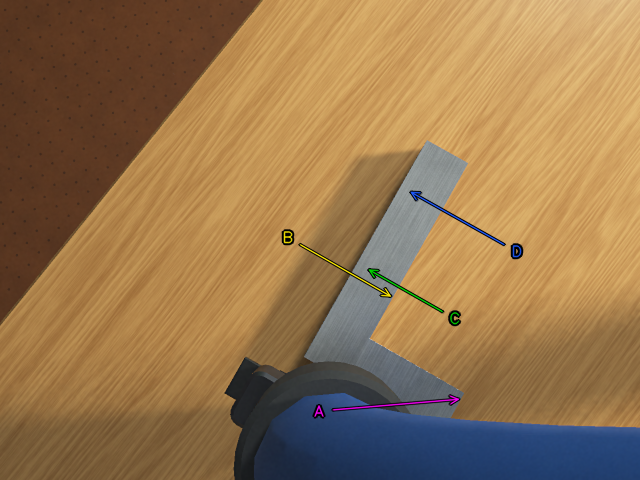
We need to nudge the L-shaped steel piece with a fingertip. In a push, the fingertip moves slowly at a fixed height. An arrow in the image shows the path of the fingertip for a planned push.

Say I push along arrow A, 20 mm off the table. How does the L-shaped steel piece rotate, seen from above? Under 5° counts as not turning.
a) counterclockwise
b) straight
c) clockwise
a
